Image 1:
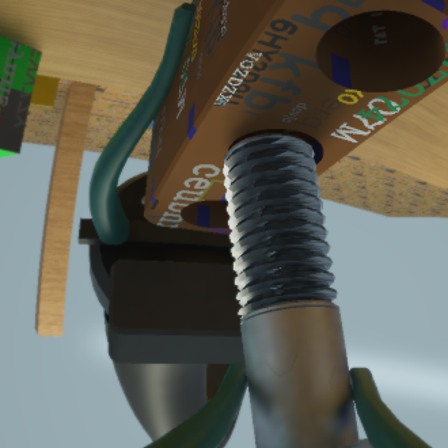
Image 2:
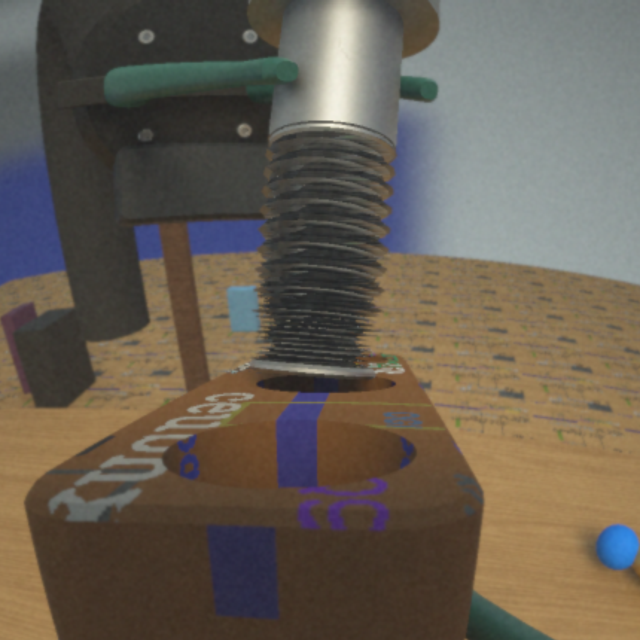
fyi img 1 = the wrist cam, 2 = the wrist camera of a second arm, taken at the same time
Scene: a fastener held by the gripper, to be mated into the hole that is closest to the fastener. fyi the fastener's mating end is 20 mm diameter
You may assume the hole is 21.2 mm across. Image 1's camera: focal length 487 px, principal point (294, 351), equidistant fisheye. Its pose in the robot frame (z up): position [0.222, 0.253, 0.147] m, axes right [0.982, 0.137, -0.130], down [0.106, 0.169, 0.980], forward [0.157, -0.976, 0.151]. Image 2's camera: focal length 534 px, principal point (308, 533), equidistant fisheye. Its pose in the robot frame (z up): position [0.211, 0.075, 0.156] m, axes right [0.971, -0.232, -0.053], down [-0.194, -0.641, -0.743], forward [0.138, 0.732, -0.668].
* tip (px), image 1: (267, 156)
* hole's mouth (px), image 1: (275, 154)
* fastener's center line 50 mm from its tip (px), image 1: (299, 387)
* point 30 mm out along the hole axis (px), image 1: (276, 284)
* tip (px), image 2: (312, 373)
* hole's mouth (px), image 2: (326, 381)
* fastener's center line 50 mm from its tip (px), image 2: (338, 76)
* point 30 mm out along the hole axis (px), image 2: (323, 187)
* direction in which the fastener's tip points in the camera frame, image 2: [-0.08, 0.94, 0.34]
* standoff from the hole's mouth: 1.2 mm
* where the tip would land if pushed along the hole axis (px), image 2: (312, 381)
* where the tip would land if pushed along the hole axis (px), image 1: (267, 151)
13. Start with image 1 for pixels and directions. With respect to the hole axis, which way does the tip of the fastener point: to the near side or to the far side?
far side
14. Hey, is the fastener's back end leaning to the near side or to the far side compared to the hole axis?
near side
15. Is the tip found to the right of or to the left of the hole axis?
left
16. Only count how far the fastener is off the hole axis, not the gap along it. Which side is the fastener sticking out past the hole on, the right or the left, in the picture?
left
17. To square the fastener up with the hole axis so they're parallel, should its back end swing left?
yes
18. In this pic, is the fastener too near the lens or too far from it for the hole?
Too near
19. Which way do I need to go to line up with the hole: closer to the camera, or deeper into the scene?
Deeper into the scene.
